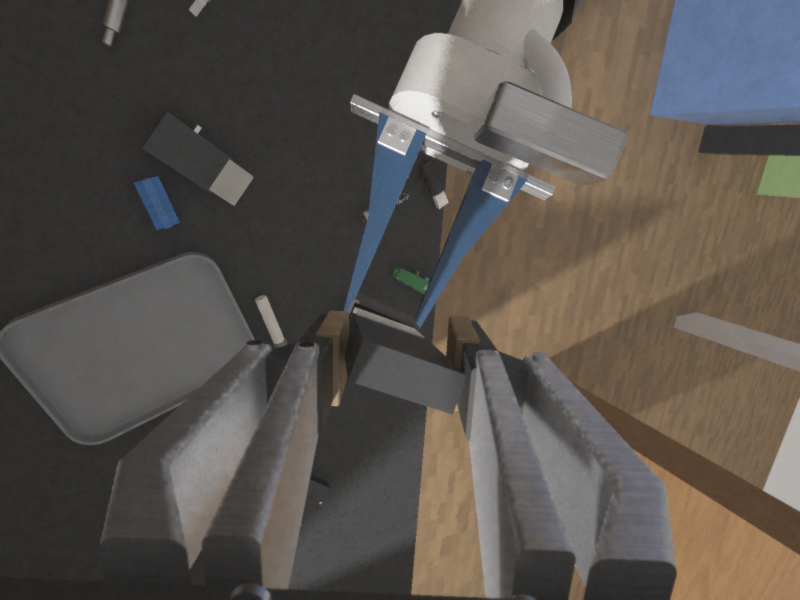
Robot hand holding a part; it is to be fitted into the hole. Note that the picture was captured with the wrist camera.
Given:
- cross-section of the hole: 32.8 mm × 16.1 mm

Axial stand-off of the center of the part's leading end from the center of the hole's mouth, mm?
Hard to tell when looking along the axis: roughly 0 to 11 mm. A look from the side would settle it.
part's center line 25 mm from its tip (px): (386, 341)
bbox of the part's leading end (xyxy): [345, 307, 412, 353]
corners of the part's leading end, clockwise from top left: (355, 307), (412, 328), (402, 353), (345, 334)

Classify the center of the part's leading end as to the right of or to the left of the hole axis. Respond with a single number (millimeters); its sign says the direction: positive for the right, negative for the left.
+0.1

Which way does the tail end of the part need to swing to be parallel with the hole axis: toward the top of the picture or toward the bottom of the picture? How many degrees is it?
3 deg up
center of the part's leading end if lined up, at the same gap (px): (379, 331)
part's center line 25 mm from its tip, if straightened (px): (379, 339)

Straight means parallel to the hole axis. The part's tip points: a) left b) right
a

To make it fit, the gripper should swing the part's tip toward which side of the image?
Right
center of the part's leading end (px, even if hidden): (379, 331)
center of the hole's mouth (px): (379, 330)
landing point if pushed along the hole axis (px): (379, 330)

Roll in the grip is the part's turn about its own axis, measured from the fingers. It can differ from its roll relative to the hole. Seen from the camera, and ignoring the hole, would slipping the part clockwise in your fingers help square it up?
No

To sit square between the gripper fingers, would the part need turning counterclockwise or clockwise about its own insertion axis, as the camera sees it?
Counterclockwise
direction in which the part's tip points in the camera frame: [-0.16, -0.11, 0.98]

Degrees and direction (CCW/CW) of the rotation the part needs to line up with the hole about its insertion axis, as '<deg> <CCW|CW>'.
3 CW
